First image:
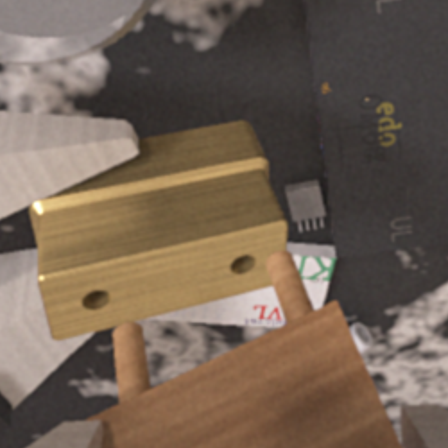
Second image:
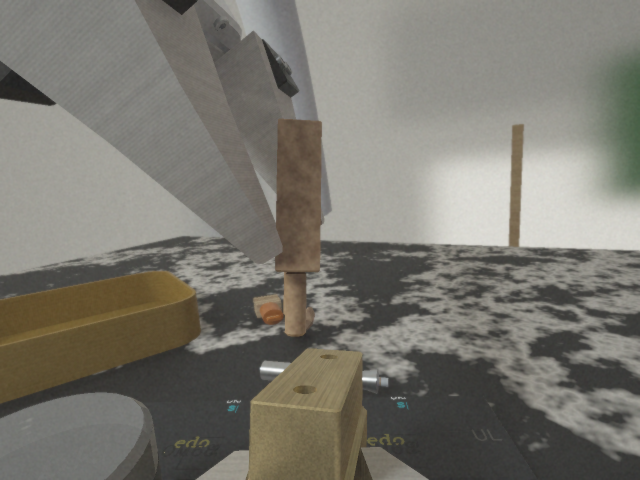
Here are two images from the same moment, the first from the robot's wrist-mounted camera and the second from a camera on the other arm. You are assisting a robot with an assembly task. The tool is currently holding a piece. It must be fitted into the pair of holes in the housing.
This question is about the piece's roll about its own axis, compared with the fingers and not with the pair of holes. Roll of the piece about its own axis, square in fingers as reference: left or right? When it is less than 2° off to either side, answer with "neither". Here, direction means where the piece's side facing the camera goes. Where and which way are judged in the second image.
right
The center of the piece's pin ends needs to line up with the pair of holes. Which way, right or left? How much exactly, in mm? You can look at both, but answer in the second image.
7.3 mm right
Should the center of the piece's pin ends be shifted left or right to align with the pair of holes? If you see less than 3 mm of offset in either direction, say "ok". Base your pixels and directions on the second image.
right
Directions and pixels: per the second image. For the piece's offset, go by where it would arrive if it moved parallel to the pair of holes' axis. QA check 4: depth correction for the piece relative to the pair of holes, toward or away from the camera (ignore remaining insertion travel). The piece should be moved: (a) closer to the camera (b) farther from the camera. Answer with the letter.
a
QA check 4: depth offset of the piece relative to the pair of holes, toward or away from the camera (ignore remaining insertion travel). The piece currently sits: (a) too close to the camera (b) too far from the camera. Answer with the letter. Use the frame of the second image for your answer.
b
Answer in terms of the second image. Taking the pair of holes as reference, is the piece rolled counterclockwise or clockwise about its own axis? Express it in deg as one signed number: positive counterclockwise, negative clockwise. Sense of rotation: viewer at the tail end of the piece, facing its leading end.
19
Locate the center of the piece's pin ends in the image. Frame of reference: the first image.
(203, 293)
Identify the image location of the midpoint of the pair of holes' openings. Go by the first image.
(172, 281)
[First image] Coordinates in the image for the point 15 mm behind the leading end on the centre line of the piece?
(222, 372)
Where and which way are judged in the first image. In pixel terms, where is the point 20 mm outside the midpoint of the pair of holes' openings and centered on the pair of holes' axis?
(192, 376)
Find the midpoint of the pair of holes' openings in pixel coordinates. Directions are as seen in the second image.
(318, 370)
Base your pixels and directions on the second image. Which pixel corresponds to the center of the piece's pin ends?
(293, 323)
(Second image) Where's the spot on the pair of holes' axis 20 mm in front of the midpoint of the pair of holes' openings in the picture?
(320, 293)
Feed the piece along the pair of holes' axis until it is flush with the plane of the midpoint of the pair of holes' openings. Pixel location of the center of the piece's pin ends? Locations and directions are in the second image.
(292, 363)
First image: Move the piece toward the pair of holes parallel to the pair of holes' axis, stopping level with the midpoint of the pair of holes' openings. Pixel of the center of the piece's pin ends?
(191, 246)
